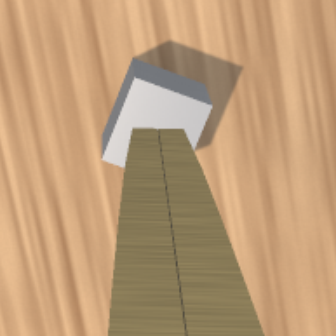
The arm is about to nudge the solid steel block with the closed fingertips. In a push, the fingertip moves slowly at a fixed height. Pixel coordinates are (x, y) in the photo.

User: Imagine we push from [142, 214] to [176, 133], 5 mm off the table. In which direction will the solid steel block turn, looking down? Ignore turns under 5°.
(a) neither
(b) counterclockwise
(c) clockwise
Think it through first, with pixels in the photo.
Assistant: In the photo, it goes mostly up.
The center of mass is at [154, 120].
The push's line passes right of the center of mass.
Pushing up, right of the center of mass, turns it counterclockwise.
Answer: b
